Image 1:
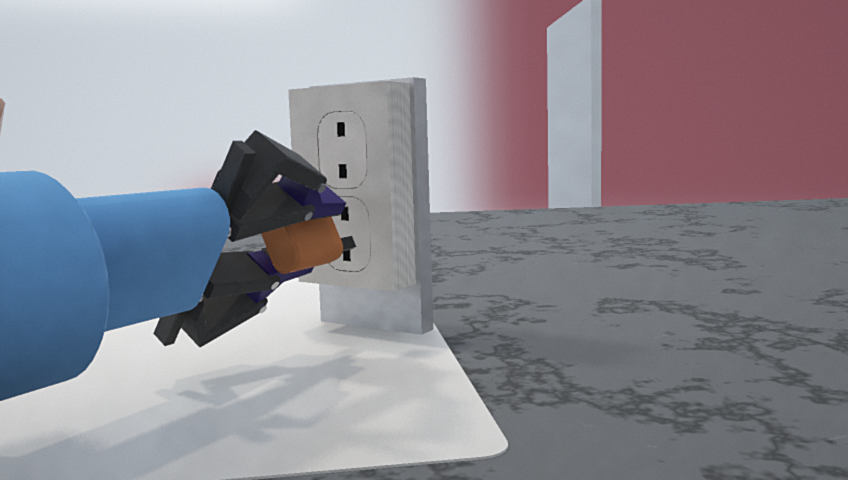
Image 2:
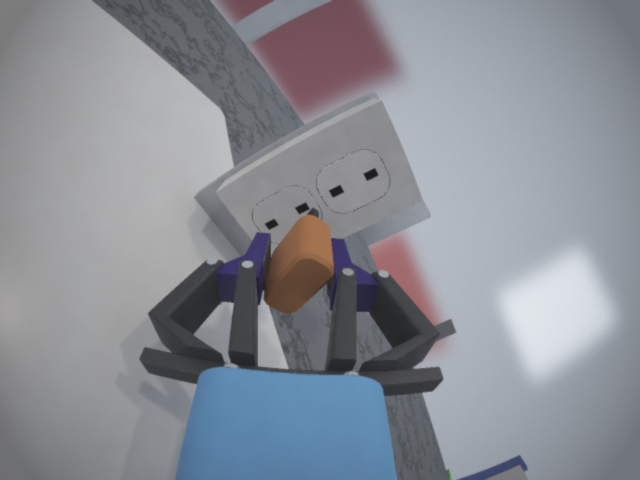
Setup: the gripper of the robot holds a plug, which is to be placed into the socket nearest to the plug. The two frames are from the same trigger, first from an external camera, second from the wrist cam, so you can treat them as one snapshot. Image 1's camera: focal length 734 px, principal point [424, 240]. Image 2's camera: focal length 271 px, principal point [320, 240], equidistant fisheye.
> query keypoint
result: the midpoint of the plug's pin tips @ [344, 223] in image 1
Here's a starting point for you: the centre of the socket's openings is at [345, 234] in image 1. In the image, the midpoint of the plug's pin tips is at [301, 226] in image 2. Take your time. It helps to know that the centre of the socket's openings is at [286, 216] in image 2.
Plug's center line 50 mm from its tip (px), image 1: [277, 234]
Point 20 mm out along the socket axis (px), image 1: [321, 238]
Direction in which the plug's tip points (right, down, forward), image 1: [0.53, -0.13, 0.84]
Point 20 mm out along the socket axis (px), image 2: [283, 234]
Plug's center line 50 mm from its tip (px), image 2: [296, 285]
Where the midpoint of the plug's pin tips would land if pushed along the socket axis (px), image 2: [301, 219]
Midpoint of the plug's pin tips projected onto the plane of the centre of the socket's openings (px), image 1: [354, 221]

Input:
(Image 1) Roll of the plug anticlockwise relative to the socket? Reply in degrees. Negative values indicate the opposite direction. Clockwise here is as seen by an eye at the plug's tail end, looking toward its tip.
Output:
25

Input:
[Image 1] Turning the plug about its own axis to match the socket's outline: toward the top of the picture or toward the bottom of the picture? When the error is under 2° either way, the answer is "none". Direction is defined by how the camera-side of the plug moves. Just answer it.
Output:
Down

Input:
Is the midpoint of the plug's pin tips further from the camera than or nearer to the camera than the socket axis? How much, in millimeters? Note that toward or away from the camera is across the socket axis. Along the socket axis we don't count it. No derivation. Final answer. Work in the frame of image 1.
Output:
Nearer, 7.3 mm

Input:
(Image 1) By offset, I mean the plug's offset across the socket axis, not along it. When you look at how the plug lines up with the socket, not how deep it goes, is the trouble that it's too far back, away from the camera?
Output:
No

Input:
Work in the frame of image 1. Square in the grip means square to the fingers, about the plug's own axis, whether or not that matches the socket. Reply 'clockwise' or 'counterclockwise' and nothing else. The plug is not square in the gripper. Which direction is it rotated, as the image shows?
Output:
clockwise
